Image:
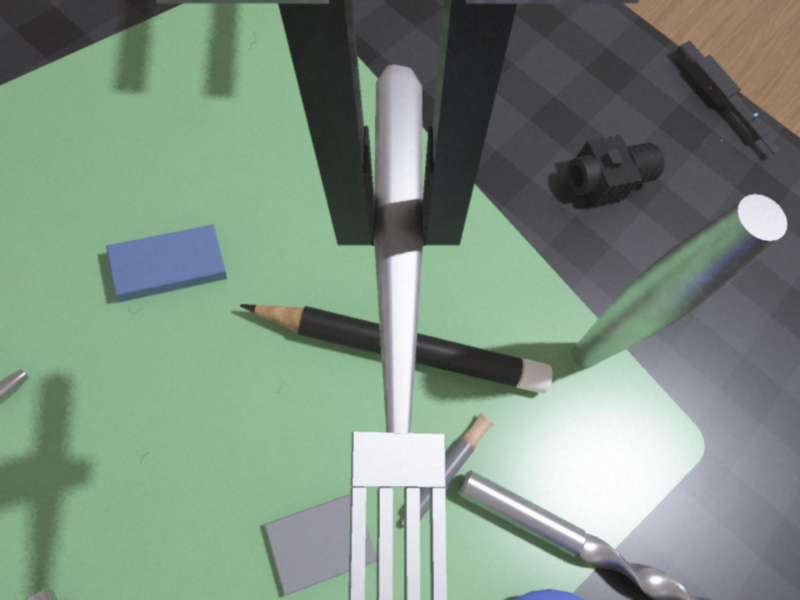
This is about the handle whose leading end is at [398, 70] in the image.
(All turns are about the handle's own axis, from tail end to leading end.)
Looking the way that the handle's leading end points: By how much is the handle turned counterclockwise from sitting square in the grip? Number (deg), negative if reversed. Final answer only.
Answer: -18

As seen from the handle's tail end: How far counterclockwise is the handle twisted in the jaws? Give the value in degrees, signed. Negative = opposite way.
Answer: -18
